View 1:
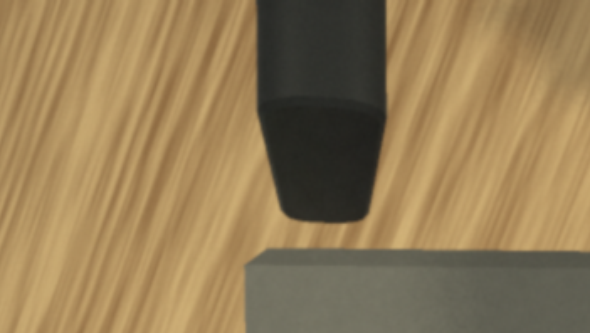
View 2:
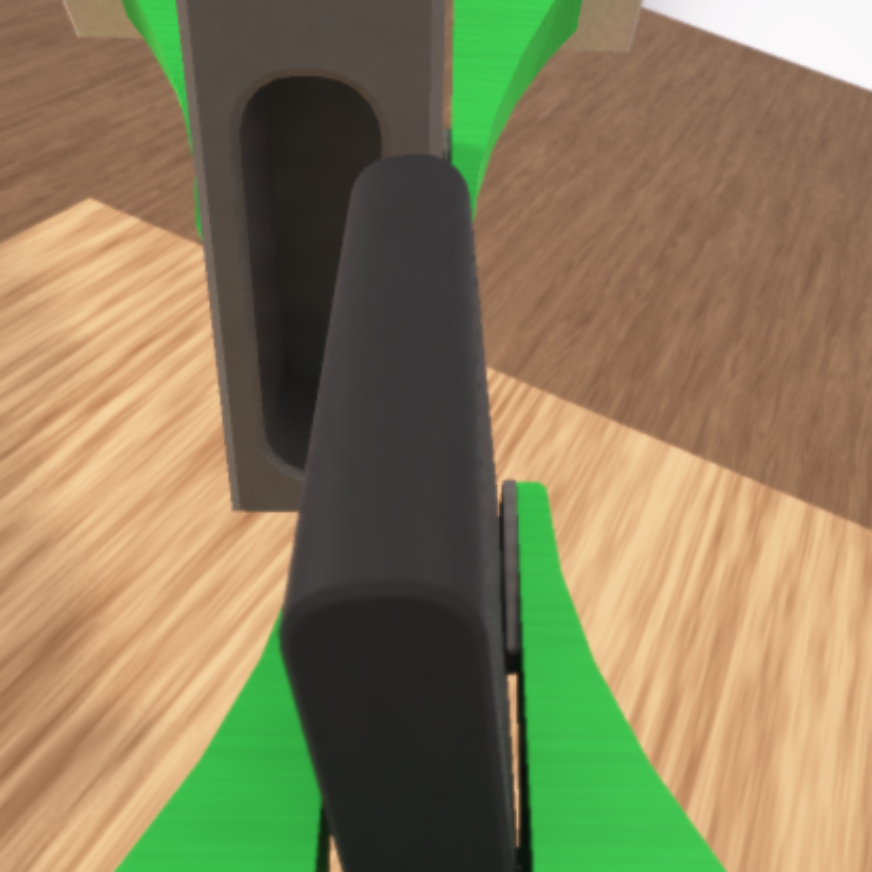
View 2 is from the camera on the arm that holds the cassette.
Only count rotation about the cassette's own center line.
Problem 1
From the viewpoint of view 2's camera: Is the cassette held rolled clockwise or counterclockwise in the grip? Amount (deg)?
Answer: 7.0° counterclockwise

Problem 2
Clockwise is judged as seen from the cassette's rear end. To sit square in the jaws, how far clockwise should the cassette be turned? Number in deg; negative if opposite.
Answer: 7.0

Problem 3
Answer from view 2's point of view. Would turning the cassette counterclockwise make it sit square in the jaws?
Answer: No
